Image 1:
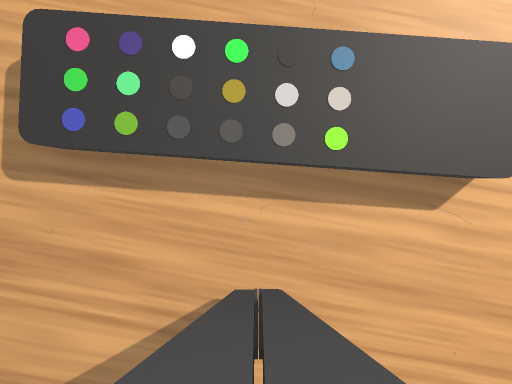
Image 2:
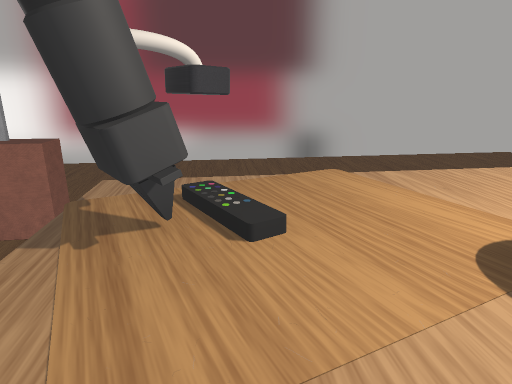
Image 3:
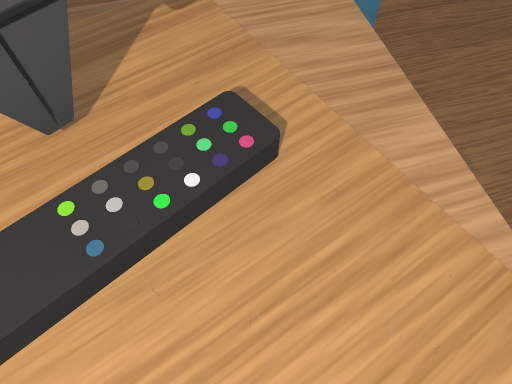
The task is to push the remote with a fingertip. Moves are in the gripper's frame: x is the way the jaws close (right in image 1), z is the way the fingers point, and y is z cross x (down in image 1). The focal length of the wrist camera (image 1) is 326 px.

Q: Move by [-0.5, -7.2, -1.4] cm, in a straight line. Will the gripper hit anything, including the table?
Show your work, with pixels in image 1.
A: Path of the gripper's tip: [258, 294] to [235, 61]
Height above the table: 0.8 cm to 4.4 cm
Nothing is in the way.
Answer: No.
